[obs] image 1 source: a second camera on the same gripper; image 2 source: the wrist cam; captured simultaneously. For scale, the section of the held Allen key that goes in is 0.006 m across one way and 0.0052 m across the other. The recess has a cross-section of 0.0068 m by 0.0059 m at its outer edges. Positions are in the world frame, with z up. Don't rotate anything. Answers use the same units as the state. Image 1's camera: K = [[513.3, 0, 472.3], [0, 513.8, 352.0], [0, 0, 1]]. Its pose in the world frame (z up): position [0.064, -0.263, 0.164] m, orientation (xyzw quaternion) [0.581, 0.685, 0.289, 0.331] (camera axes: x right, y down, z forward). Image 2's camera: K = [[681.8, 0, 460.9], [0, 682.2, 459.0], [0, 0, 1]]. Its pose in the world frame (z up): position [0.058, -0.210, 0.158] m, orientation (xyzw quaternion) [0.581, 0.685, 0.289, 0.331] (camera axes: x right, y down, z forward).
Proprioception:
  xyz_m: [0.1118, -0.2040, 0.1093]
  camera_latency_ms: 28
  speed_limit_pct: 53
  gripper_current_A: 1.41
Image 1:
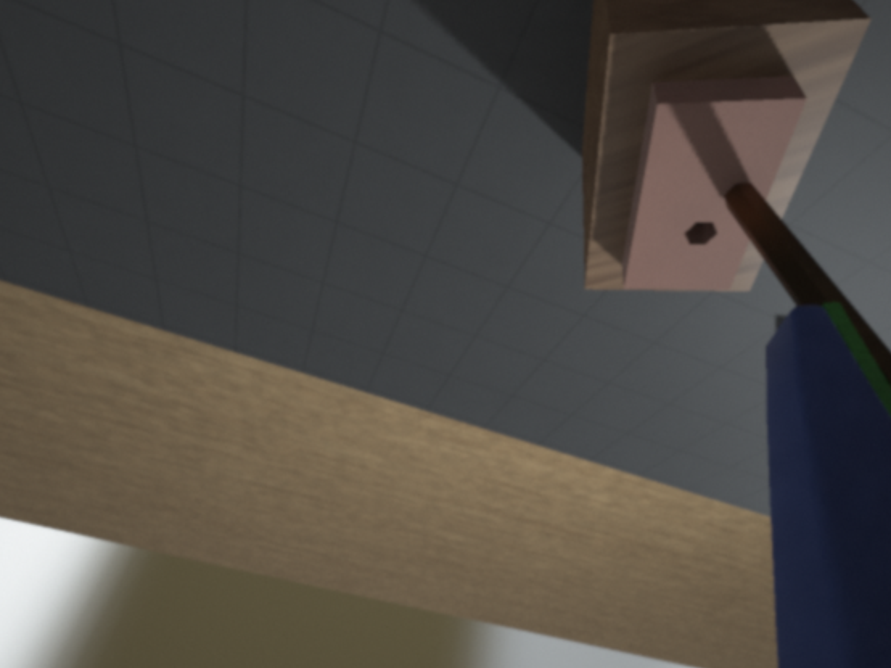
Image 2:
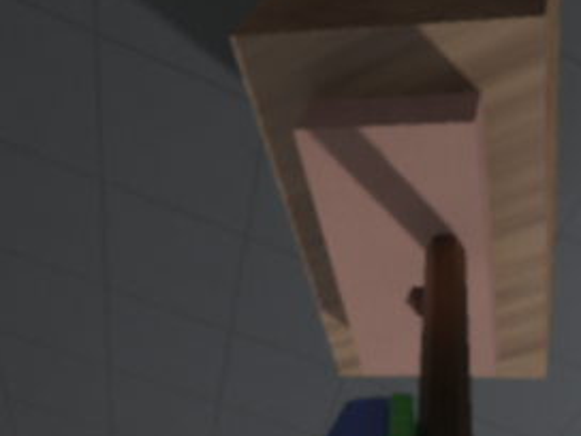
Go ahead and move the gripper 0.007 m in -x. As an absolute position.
[0.1048, -0.2040, 0.1093]
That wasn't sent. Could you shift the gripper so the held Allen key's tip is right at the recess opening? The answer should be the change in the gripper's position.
[0.0106, -0.0024, -0.0006]
